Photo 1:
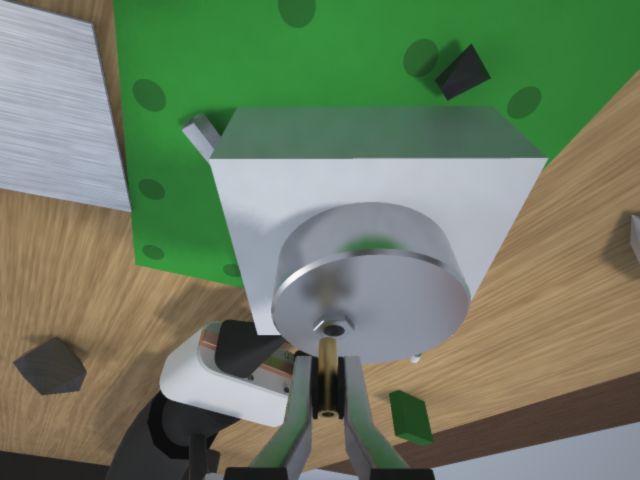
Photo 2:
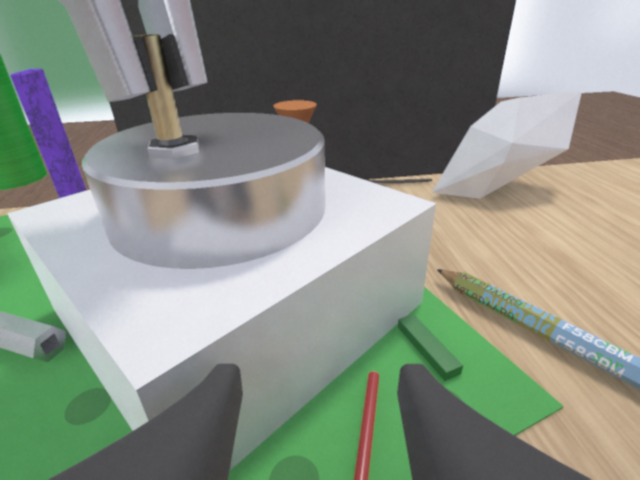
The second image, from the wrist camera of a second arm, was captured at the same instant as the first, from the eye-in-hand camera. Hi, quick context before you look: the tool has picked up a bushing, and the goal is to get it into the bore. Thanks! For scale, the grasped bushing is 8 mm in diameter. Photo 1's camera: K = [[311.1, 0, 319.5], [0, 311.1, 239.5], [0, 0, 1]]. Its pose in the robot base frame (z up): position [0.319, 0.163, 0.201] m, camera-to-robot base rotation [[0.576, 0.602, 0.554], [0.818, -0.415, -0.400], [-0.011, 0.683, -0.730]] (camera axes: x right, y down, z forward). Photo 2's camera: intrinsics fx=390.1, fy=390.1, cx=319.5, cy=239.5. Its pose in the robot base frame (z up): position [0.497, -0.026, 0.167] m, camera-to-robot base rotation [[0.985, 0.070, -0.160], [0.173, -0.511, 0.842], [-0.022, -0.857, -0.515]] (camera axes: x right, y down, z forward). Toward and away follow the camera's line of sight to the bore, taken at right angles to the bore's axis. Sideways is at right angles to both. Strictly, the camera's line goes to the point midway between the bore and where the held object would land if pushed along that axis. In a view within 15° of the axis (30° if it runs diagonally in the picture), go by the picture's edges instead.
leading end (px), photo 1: (327, 341)
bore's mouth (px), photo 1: (333, 330)
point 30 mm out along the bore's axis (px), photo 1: (335, 403)
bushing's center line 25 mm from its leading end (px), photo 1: (328, 400)
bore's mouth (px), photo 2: (173, 141)
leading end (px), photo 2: (169, 136)
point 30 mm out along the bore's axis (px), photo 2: (151, 44)
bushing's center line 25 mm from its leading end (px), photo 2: (150, 52)
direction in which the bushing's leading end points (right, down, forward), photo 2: [0.04, 0.86, 0.51]
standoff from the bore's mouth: 3 mm
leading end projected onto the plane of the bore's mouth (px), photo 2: (171, 145)
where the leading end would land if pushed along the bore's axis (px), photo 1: (327, 335)

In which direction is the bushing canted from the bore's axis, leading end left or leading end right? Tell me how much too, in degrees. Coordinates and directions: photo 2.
right, 1 degree

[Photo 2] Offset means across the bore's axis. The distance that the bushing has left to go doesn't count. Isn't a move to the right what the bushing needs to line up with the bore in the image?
Yes

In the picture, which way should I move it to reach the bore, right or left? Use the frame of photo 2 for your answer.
right

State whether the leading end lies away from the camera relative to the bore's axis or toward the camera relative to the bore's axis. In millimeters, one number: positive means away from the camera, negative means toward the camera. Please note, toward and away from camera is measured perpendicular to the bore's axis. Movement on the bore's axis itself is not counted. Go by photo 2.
-5

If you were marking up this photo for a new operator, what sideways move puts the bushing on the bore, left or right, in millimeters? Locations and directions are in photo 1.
Right, 3 mm
